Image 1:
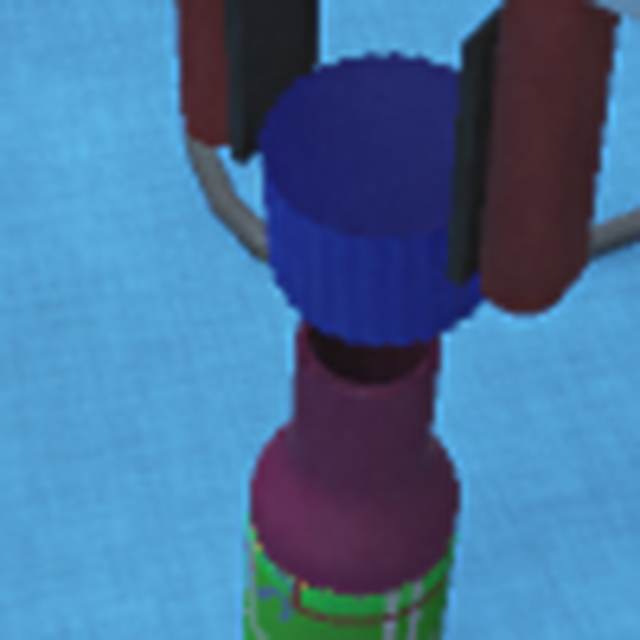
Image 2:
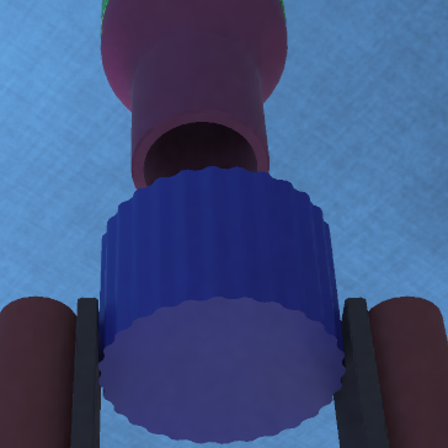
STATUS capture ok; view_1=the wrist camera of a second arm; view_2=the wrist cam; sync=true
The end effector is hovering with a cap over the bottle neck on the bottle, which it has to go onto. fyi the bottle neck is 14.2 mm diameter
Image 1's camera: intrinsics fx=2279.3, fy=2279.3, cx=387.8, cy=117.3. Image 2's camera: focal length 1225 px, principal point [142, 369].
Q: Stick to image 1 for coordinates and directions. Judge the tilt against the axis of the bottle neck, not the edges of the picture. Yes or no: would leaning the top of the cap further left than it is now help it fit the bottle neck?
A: no
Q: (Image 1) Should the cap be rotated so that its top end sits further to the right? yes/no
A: yes
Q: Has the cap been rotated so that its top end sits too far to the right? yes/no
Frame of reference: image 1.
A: no
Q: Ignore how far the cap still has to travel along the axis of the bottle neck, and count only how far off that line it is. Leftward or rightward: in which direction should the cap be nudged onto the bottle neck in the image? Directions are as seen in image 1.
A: Leftward
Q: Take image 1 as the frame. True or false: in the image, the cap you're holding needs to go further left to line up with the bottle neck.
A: True
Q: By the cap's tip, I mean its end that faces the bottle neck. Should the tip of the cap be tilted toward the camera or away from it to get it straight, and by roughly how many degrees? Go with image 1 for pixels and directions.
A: Toward the camera, 6.5°
